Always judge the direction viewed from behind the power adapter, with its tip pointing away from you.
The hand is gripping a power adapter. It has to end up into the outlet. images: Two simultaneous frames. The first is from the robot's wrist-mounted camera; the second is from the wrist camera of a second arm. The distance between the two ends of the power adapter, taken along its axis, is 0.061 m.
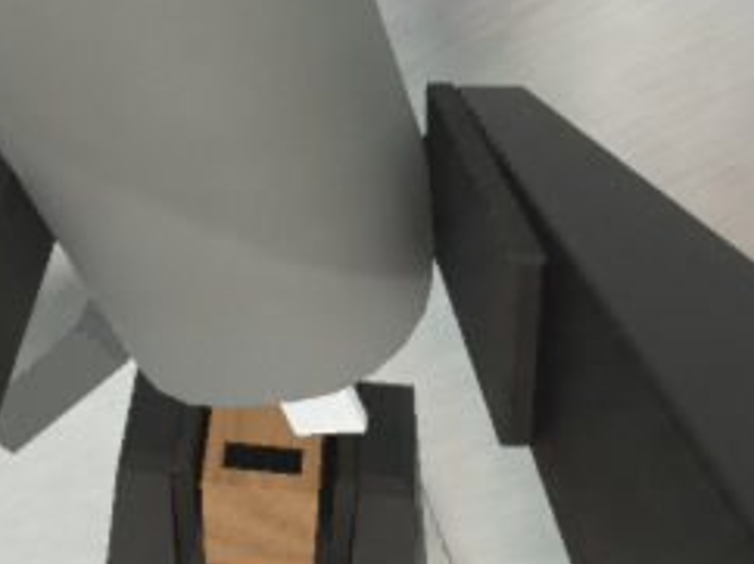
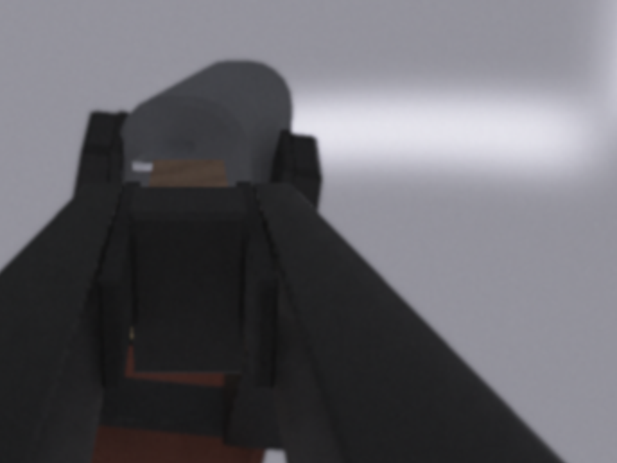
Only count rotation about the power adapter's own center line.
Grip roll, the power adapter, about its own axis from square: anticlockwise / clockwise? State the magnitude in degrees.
clockwise, 9°

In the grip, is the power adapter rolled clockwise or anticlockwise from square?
clockwise
